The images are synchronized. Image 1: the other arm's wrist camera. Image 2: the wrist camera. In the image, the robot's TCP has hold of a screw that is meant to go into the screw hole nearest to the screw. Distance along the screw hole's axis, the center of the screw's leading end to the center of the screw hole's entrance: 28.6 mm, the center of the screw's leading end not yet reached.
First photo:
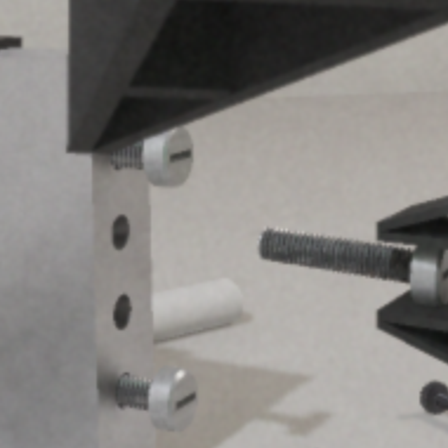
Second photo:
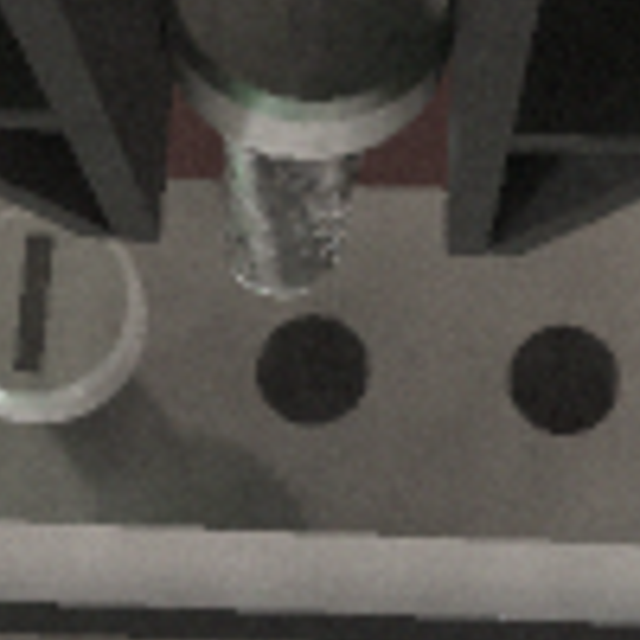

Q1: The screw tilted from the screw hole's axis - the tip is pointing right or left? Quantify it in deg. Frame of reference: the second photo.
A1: left, 3.7°
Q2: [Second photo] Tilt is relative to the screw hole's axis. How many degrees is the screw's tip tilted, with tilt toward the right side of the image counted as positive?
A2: -3.7°
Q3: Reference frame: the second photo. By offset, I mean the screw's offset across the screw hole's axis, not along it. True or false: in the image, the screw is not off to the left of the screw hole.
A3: False
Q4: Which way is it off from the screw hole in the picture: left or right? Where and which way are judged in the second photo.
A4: Left
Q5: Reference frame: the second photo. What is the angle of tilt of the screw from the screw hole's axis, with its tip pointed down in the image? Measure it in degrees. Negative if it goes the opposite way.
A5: +1.3
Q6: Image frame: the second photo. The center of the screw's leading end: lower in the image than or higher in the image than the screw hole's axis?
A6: lower
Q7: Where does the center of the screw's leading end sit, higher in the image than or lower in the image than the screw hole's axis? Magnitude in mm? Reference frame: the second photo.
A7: lower, 1 mm
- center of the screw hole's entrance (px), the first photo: (120, 232)
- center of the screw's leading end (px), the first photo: (263, 242)
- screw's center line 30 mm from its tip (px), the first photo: (439, 271)
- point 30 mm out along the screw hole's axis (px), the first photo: (273, 247)
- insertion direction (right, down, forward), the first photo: [-0.82, -0.02, 0.57]
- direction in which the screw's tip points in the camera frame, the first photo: [-0.84, -0.09, 0.54]
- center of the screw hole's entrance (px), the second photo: (313, 369)
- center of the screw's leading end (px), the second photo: (282, 240)
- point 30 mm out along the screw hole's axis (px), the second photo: (300, 216)
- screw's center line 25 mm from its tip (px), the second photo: (304, 40)
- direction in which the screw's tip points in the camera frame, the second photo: [-0.11, 0.36, 0.93]
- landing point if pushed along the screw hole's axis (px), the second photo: (297, 382)
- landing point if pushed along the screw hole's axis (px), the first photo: (118, 228)
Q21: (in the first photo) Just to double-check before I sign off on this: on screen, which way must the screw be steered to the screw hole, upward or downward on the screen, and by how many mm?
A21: Downward, 1 mm
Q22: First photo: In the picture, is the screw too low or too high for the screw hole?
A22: It's too high in the picture.
